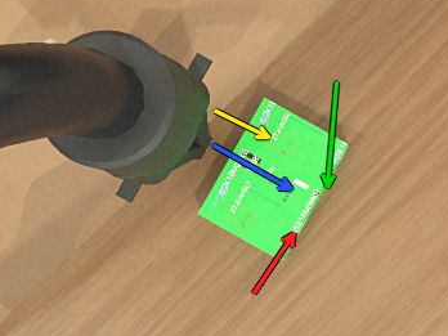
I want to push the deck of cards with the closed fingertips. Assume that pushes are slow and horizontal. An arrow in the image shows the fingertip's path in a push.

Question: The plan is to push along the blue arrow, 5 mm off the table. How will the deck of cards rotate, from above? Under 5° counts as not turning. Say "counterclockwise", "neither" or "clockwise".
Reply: neither
